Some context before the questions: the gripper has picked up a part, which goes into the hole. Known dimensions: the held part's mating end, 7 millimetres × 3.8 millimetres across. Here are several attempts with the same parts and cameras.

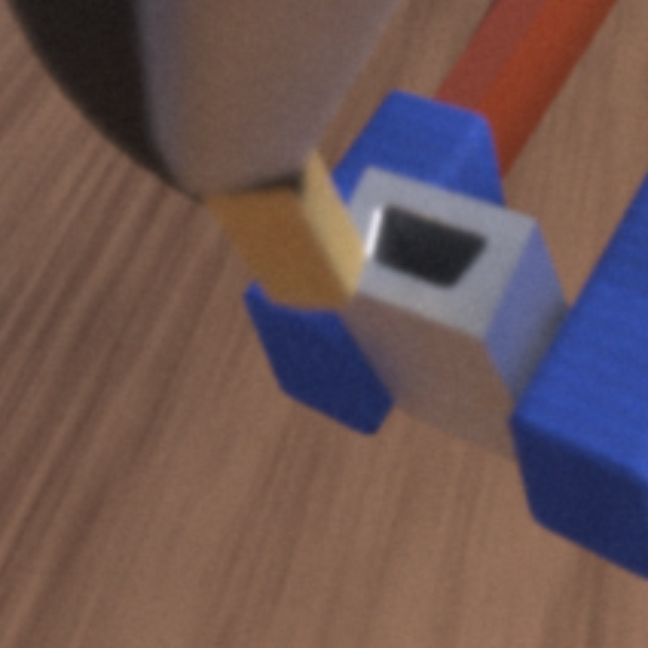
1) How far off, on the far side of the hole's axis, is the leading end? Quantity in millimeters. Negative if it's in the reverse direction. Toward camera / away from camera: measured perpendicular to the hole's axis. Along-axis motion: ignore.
-0.6
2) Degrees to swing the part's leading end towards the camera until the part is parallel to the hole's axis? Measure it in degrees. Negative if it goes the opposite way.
0

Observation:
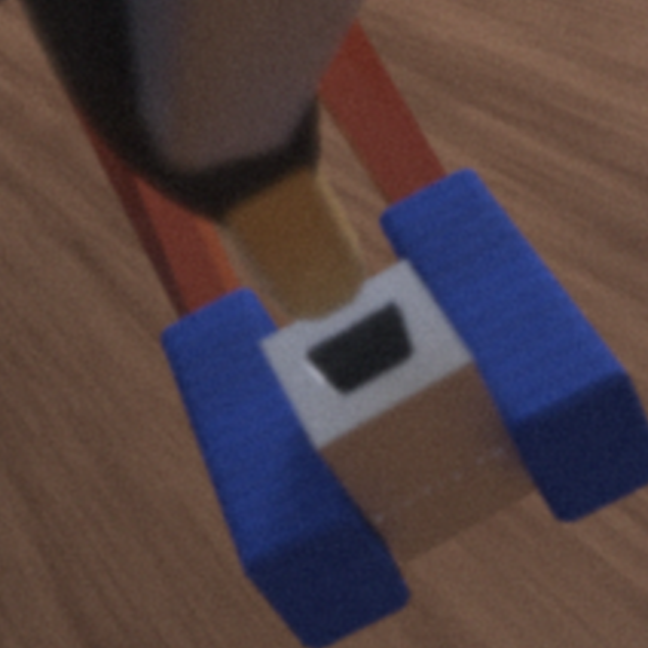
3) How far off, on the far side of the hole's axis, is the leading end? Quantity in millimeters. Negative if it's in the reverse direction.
0.0
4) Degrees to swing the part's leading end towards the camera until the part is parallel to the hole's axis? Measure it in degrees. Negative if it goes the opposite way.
0

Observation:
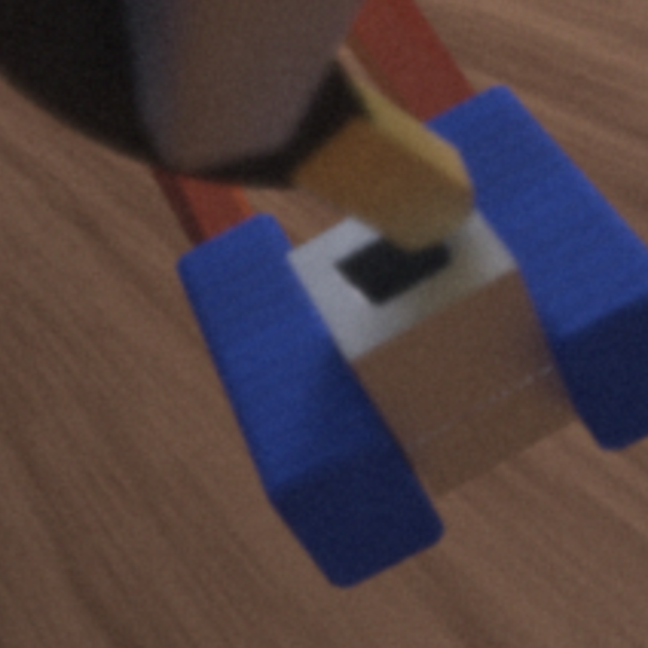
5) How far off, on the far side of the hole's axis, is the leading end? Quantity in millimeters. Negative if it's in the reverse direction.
+0.7
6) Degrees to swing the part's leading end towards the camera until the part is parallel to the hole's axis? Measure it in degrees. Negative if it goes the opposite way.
+3

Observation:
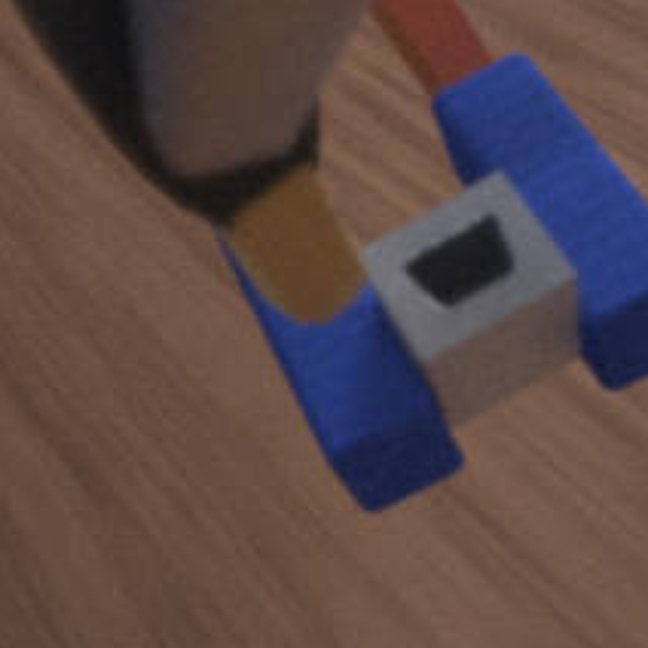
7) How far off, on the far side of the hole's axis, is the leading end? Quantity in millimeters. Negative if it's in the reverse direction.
-1.9
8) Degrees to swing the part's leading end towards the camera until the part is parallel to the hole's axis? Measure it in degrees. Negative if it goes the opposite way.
-13

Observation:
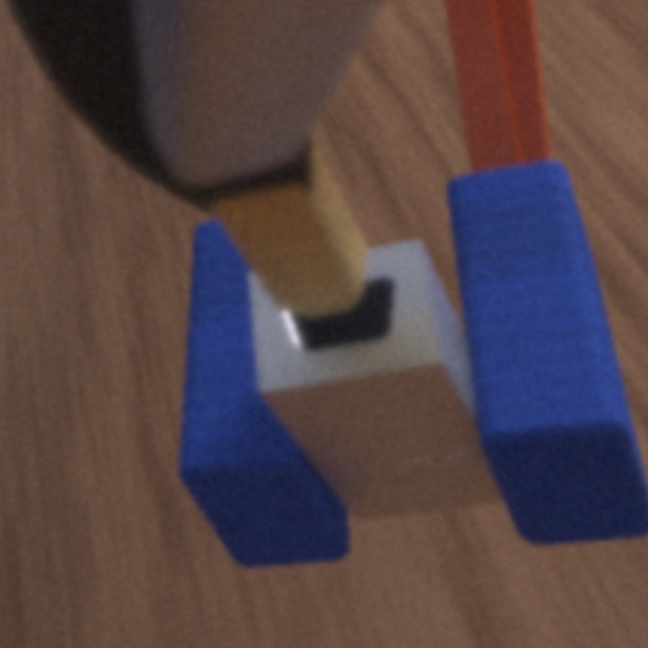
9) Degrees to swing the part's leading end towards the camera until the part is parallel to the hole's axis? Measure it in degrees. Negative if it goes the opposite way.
0

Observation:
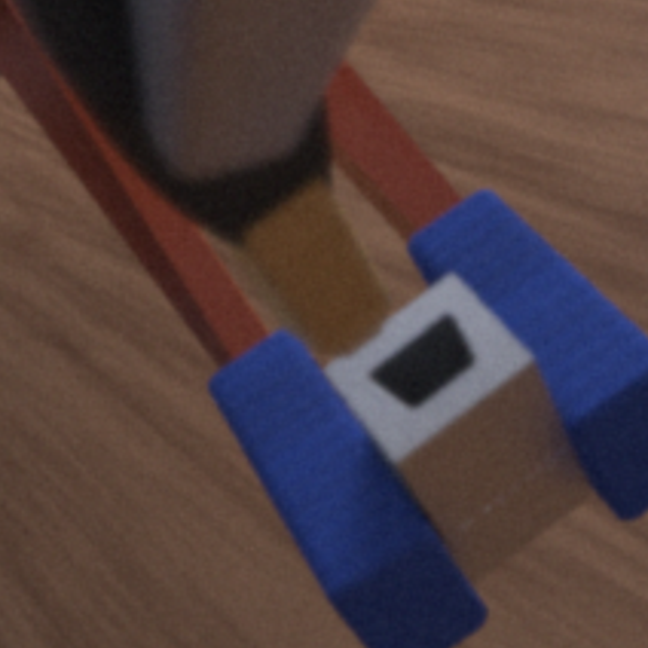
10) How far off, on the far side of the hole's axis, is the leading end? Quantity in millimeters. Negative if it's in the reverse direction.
-3.1
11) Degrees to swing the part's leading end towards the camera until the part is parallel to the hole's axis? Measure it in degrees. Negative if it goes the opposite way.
-3

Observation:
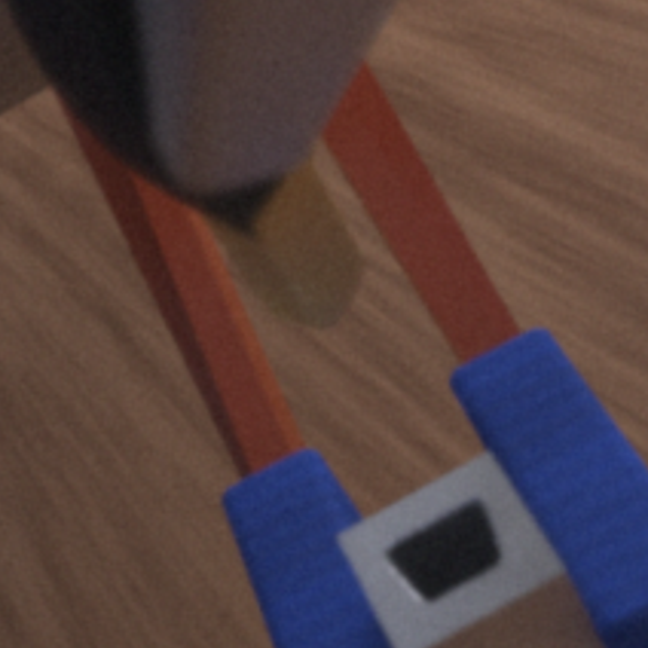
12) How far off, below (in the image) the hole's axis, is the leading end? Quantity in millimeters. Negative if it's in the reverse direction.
-10.8
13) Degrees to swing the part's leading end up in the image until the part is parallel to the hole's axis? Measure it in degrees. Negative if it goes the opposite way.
-1

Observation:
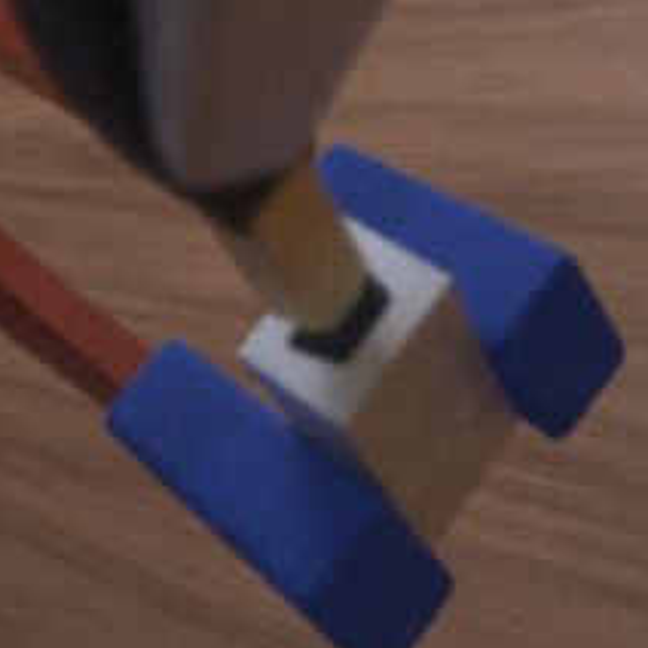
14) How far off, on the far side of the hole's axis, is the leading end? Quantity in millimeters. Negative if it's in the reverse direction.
0.0
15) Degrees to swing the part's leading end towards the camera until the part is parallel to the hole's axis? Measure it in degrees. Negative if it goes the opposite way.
0
